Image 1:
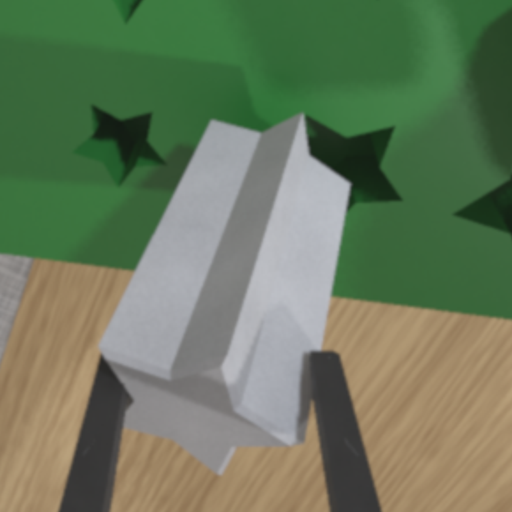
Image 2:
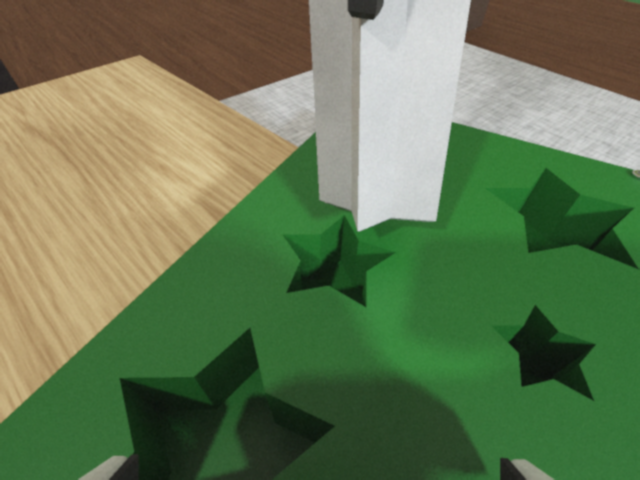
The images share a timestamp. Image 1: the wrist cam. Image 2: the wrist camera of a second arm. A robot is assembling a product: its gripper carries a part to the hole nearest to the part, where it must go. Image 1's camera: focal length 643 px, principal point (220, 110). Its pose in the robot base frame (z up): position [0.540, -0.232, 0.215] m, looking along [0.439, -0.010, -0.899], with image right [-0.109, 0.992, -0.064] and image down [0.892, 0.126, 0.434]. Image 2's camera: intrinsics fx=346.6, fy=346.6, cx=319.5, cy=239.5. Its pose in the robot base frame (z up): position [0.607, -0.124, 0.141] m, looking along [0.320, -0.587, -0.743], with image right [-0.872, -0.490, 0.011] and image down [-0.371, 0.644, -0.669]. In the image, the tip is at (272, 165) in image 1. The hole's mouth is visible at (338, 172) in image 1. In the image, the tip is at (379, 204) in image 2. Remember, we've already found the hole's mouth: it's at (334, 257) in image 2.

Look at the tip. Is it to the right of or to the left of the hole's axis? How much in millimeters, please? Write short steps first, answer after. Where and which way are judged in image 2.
Tip at (379, 204), hole at (334, 257)
Gap along the axis ≈ 12.1 mm
Pushed straight in, it lands at (375, 227)
Its miss has a component of 36.1 px right
Scale that way ≈ 2.66 px/mm
Offset = 36.1 / 2.66 = 13.6 mm
=> right, 13.6 mm

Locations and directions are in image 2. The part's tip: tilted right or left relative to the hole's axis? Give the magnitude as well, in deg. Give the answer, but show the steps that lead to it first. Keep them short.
Tip at (379, 204)
50 mm back along its center line: (387, 49)
If it were straight, that would be at (406, 60)
The difference has a component of 18.4 px left
At about 3.69 px/mm, that's 18.4 / 3.69 = 5.0 mm
Its back end leans asin(5.0 / 50) = 6° that way, so its tip points right
=> right, 6 deg

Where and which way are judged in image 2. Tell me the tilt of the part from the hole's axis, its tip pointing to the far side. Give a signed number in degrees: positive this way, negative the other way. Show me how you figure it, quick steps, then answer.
If it were straight, the part would be seen about 49° from end-on
It's seen about 63° from end-on
Its back end leans 63 - 49 = 14° to the far side, so its tip points to the near side
=> -14

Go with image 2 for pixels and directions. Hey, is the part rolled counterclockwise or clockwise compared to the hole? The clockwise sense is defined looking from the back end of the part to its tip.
counterclockwise

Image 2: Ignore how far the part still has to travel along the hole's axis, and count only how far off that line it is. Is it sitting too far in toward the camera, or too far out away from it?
Too far out away from it
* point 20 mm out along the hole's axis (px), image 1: (345, 210)
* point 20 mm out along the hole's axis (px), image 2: (337, 218)
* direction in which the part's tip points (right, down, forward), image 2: [0.05, 0.84, 0.55]
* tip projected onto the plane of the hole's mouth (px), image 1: (272, 145)
